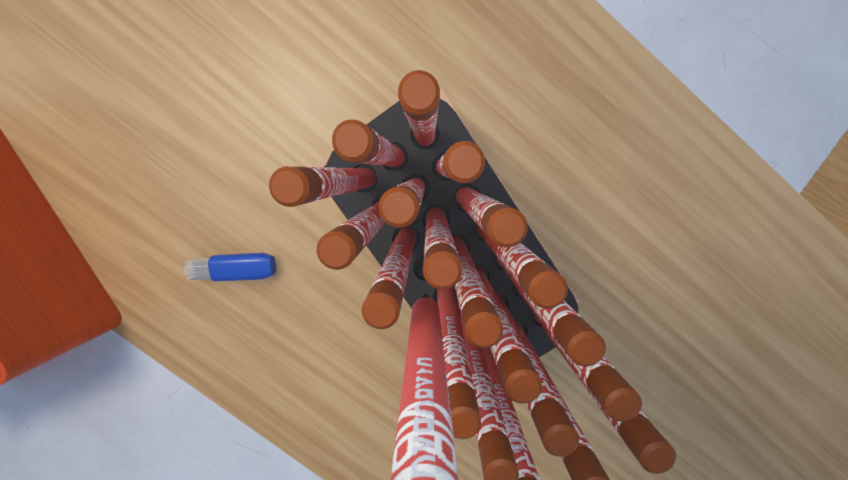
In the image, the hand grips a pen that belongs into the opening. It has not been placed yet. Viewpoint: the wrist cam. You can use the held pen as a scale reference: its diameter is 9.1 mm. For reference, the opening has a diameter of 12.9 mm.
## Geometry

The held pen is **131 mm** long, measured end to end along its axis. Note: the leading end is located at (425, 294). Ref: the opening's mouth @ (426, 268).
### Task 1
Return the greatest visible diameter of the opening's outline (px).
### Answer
26 px
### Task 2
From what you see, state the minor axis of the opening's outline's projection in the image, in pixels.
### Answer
25 px
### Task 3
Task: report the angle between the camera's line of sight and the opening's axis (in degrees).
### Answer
14 degrees
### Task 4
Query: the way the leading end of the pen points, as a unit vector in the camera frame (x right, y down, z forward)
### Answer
[0.01, -0.11, 0.99]
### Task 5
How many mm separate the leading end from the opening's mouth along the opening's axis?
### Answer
Can't tell exactly when looking along the axis: roughly 24 to 44 mm. A look from the side would settle it.
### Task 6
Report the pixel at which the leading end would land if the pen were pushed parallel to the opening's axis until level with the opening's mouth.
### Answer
(426, 268)
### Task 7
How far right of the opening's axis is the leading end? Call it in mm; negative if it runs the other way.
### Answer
0
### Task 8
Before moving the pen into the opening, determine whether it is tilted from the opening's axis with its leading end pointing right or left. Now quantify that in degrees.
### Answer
Left, 1 degree
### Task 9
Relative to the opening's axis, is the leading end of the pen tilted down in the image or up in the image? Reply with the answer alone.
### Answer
Down
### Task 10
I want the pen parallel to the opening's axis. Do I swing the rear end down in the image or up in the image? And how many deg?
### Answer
Down, 4 degrees
